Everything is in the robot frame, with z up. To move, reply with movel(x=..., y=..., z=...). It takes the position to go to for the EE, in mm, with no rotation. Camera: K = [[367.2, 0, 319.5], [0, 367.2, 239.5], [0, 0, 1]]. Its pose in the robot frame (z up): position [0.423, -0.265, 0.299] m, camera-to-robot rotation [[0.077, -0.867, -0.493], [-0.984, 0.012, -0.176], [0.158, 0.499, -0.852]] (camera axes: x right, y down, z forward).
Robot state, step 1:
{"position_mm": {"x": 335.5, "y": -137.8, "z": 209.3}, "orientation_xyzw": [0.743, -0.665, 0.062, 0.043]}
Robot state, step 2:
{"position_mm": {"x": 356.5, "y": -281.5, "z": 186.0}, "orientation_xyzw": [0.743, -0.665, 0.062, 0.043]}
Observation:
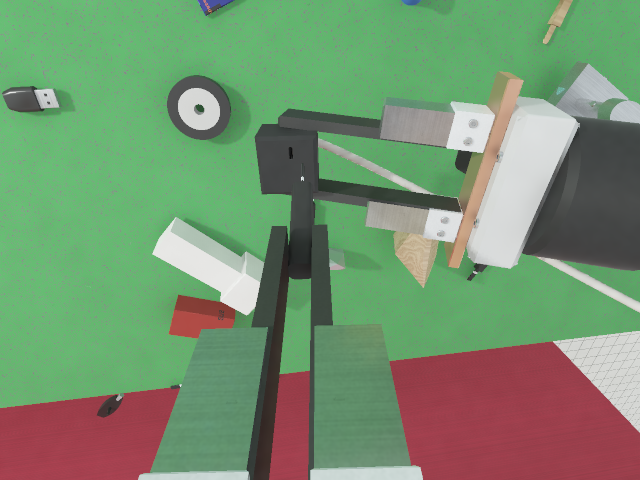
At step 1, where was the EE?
{"x": 335.5, "y": -137.8, "z": 209.3}
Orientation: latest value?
[0.743, -0.665, 0.062, 0.043]
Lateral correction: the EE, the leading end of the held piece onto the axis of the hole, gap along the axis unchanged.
movel(x=358.7, y=-275.0, z=184.9)
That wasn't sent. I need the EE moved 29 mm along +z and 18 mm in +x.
movel(x=374.5, y=-281.5, z=215.0)
